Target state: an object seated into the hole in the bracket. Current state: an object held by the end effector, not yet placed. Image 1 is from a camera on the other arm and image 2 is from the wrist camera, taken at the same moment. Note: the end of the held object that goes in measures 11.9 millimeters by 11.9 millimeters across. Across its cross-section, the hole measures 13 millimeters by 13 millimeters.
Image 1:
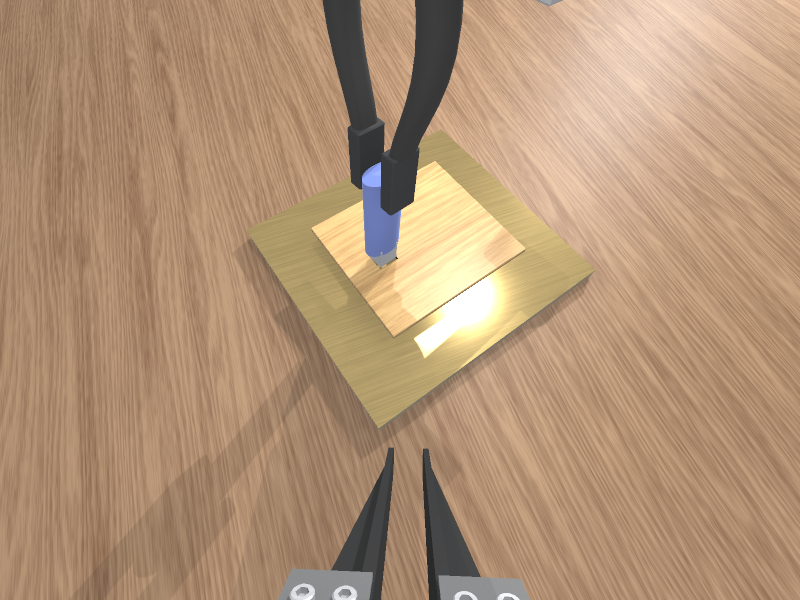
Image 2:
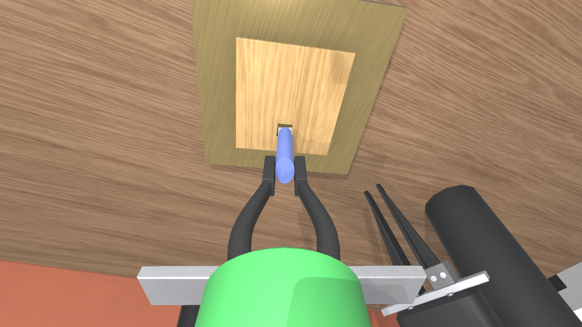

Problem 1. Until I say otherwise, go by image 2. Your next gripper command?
Tilt the object's rear end 6° away from the viewer, pivoting on its leading end. Twist it 6° clockwise, as seen from its rear end. Move the object 0.0008 m to the left and 0.0016 m toward the viewer. Then slide it straight in.
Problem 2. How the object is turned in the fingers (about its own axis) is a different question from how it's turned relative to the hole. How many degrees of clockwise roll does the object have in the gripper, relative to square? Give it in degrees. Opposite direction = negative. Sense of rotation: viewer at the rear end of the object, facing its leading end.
0
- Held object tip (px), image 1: [381, 257]
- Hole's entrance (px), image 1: [382, 256]
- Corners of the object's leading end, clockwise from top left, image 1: [369, 257], [382, 248], [393, 258], [380, 267]
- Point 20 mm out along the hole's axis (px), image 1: [381, 235]
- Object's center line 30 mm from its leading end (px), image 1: [382, 221]
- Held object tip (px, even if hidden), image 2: [285, 132]
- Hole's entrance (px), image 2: [284, 130]
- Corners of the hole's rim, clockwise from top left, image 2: [277, 123], [292, 124], [290, 136], [276, 135]
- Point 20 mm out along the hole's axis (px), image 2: [284, 143]
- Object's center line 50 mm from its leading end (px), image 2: [284, 162]
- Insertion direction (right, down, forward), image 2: [-0.04, -0.65, 0.76]
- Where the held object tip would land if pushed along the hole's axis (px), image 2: [285, 131]
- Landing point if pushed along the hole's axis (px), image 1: [381, 258]
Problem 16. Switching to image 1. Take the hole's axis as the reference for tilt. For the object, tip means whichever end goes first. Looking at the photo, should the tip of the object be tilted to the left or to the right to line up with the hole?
To the right.
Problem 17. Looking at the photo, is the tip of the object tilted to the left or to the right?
To the left.
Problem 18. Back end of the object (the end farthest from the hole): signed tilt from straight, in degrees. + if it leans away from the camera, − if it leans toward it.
5°
